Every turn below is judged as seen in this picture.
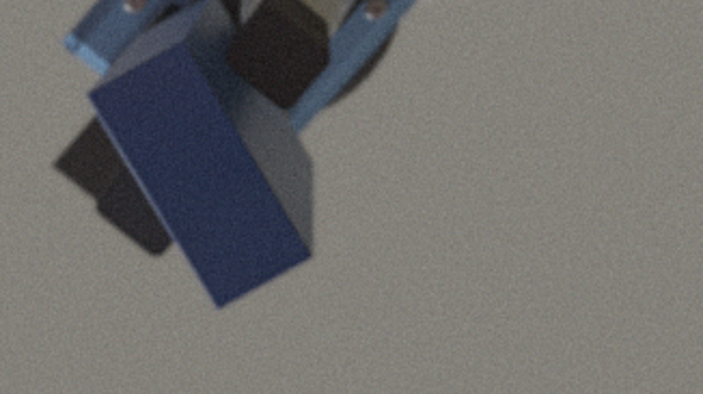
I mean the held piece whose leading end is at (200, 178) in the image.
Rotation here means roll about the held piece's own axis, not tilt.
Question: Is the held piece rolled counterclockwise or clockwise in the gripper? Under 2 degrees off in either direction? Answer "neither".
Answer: Clockwise
